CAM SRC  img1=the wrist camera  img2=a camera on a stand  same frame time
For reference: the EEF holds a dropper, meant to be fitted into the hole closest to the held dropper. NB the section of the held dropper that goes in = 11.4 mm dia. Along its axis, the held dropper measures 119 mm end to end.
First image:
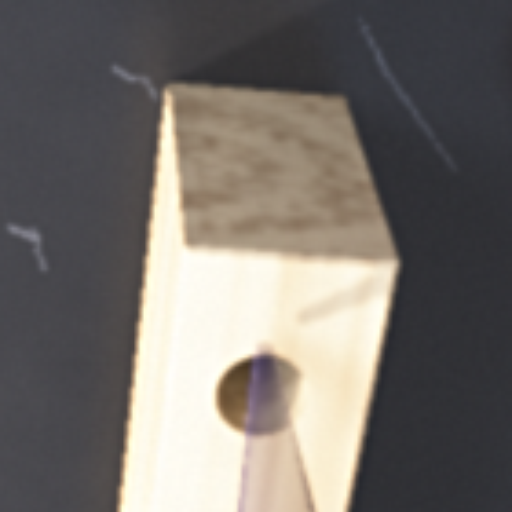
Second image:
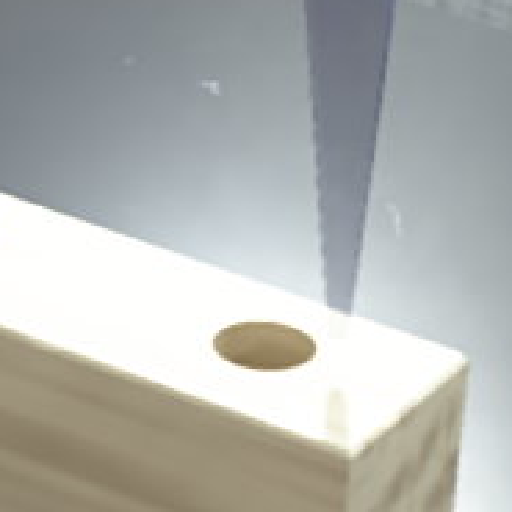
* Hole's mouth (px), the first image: [260, 395]
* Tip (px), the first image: [264, 348]
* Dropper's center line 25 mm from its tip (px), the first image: [272, 468]
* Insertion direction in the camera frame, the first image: [0.01, -0.59, 0.81]
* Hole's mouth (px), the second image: [264, 345]
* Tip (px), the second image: [337, 337]
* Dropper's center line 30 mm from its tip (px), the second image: [347, 75]
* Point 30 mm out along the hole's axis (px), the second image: [280, 94]
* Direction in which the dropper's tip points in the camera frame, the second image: [-0.07, 0.88, 0.47]
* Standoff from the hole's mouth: 0.0035 m
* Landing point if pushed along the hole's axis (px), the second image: [335, 365]
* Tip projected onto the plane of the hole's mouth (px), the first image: [262, 335]

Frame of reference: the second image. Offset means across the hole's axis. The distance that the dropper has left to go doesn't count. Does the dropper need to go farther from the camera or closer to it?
Farther from the camera, by 3.2 mm.

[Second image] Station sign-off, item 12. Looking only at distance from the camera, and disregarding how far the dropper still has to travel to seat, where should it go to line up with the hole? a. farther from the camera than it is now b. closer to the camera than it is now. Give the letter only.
a

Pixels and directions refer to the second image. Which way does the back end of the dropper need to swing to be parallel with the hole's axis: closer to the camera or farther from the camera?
Closer

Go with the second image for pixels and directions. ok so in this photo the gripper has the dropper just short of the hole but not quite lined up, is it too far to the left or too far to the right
too far to the right

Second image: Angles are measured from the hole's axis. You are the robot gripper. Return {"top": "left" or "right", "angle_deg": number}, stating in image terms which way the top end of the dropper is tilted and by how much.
{"top": "left", "angle_deg": 2}

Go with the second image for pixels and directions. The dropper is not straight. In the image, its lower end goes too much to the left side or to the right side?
right
